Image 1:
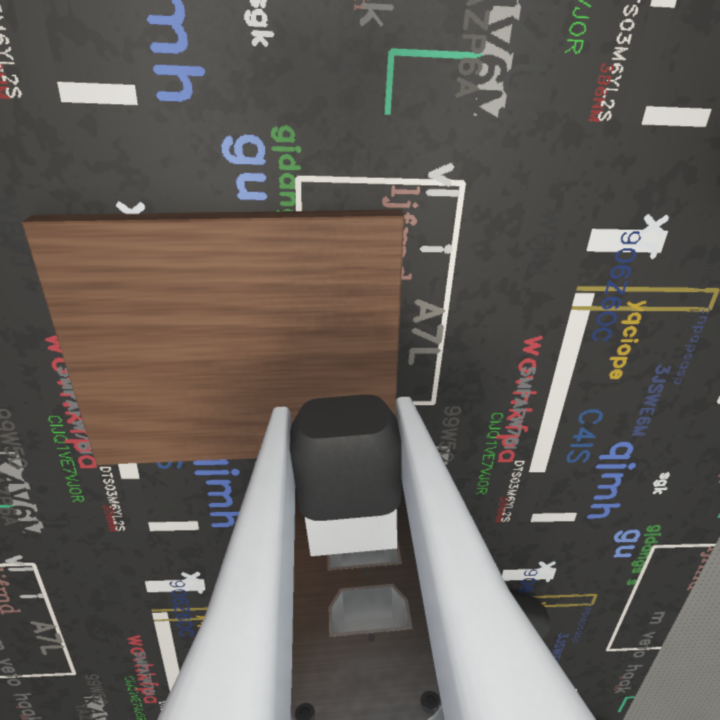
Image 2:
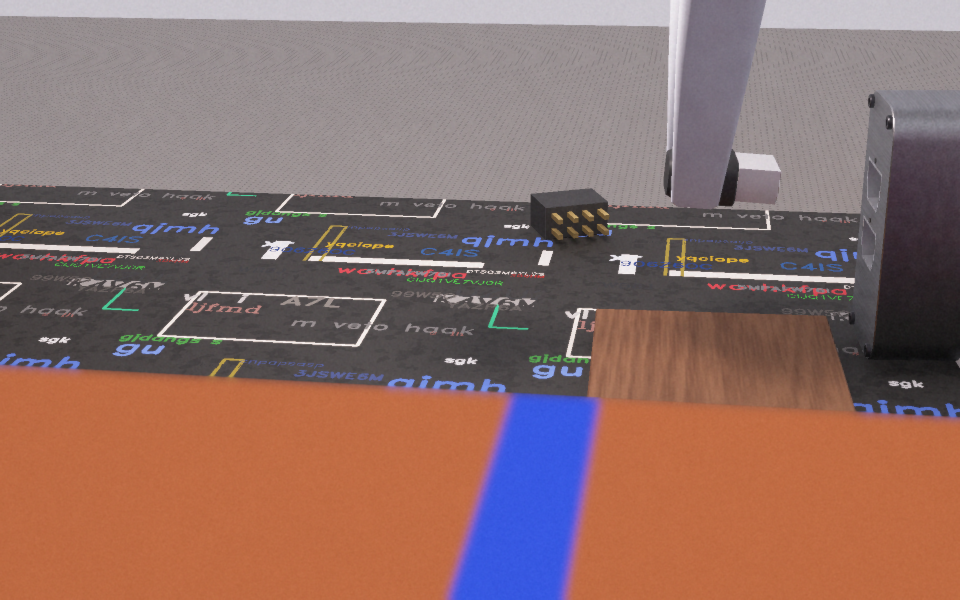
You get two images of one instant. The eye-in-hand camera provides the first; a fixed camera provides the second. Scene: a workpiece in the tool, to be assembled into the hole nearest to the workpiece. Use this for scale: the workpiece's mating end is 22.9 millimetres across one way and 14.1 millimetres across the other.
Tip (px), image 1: [352, 530]
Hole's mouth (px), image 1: [368, 608]
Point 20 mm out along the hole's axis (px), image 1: [366, 566]
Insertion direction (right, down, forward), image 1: [0.04, 0.86, 0.51]
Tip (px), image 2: [775, 180]
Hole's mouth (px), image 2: [873, 185]
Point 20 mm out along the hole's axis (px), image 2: [821, 185]
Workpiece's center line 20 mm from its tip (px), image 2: [723, 176]
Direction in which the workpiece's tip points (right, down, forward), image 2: [1.00, 0.08, -0.03]
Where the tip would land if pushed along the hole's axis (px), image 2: [875, 181]
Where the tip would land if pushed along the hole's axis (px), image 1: [358, 617]
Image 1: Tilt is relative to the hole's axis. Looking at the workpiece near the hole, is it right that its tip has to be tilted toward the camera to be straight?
Yes
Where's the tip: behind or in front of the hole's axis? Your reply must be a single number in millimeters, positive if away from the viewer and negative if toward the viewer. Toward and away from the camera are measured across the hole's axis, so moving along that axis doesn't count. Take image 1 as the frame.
-2.8
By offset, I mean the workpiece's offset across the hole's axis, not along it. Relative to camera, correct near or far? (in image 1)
Far
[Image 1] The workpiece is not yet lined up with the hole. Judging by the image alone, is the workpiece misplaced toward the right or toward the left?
Toward the left
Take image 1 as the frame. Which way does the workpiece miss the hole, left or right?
left
